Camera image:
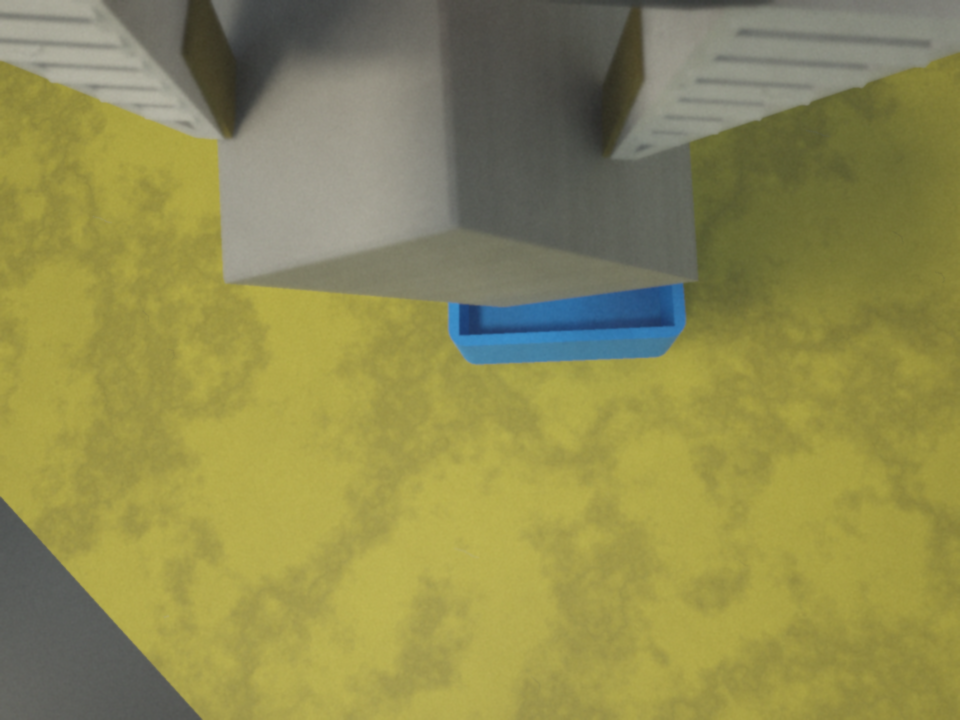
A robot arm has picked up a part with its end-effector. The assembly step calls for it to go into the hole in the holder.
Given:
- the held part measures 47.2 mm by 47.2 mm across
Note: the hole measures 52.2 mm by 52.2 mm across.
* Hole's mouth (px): [560, 230]
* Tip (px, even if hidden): [586, 187]
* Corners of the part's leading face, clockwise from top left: [497, 114], [681, 49], [695, 277], [507, 304]
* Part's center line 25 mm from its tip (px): [521, 163]
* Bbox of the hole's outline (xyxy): [456, 127, 674, 335]
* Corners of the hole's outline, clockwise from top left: [456, 142], [659, 127], [674, 326], [459, 335]
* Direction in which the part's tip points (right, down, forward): [0.62, -0.01, 0.79]
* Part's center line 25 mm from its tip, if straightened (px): [591, 127]
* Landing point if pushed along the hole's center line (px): [583, 227]
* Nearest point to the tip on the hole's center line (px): [560, 190]
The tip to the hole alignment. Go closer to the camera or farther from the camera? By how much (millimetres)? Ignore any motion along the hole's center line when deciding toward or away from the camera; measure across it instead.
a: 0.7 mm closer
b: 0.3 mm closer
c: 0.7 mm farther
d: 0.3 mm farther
a
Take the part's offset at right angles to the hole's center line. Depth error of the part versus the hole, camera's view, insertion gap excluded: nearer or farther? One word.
farther
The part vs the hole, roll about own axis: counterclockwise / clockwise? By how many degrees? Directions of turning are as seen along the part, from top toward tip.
1.9° clockwise
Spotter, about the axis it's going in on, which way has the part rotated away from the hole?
Clockwise
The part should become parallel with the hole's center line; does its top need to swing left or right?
Right
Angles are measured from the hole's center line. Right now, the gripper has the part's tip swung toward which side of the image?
Right
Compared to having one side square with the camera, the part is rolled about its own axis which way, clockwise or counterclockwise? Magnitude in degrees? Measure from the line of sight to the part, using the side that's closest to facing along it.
29.5° counterclockwise
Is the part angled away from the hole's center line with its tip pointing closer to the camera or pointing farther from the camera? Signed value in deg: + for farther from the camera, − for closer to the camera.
13.5
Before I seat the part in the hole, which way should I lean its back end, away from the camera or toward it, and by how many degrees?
Away from the camera, by 13.5 degrees.
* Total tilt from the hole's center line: 33.6°
